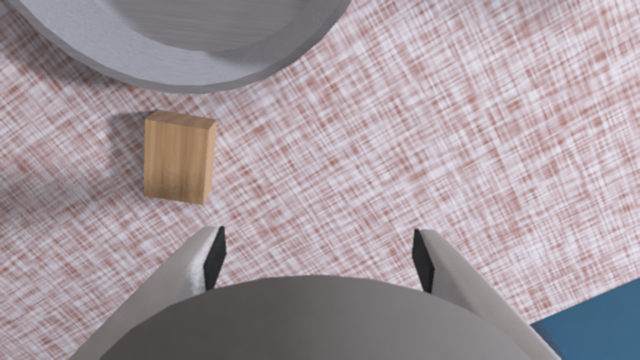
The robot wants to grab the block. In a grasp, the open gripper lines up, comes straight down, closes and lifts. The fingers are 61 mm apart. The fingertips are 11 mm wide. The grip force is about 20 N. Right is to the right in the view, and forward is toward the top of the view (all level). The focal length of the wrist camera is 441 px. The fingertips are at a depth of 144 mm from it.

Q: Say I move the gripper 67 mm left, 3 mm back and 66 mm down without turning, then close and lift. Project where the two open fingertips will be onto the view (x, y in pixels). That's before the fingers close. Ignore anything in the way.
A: [111, 173] and [241, 174]

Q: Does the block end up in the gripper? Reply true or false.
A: false

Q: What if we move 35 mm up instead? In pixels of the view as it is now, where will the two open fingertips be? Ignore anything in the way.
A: [197, 312] and [438, 315]

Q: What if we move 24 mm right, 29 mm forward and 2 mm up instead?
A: [296, 158] and [501, 161]

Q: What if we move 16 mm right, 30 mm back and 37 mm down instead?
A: [286, 255] and [428, 256]

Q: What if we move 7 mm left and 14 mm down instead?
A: [213, 219] and [384, 221]

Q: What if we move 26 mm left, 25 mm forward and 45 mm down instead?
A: [178, 126] and [331, 128]

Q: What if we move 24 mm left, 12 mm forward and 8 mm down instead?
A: [154, 197] and [337, 199]

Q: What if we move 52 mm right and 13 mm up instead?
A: [389, 262] and [593, 264]
